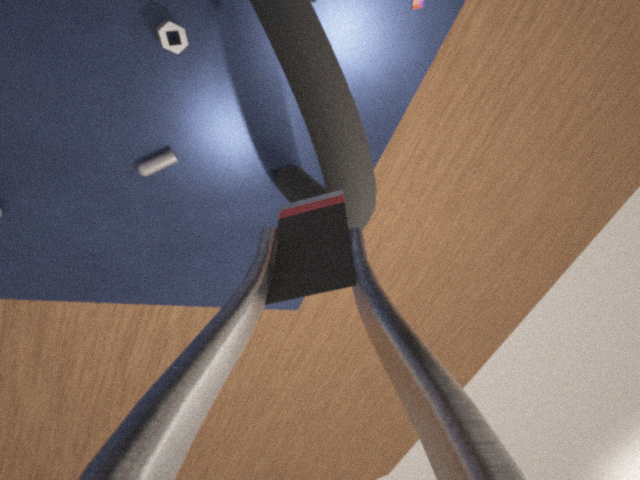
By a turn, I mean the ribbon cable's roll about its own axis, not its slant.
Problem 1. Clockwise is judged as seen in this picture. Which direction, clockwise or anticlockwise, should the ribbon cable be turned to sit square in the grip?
Clockwise
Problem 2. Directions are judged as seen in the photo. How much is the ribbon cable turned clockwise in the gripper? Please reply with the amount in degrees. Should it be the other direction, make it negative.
-18
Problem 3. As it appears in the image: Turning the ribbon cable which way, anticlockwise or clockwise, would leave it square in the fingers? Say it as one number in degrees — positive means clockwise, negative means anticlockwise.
18
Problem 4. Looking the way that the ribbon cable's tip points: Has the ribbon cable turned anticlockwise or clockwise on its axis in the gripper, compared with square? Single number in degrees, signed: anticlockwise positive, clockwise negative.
18
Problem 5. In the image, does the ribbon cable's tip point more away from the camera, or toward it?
Away
